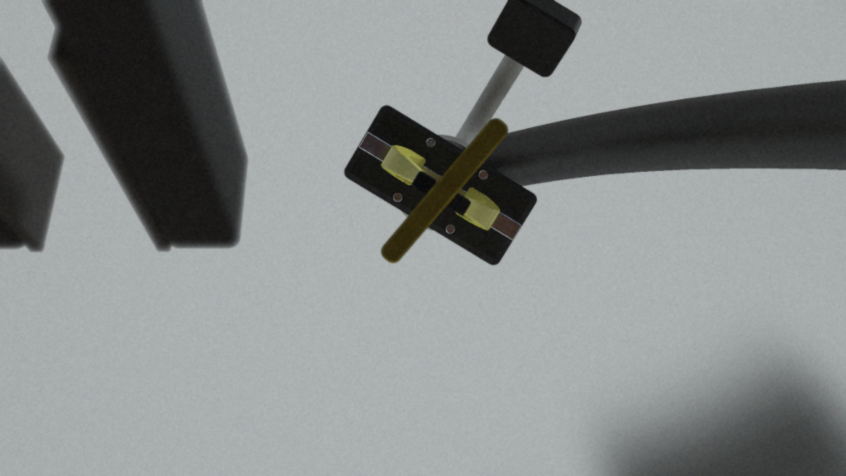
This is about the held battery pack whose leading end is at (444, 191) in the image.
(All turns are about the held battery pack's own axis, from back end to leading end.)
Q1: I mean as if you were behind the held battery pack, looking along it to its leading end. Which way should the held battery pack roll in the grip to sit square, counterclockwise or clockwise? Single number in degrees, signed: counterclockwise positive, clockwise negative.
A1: -9.3

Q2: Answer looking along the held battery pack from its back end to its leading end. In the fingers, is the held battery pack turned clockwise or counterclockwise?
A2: counterclockwise
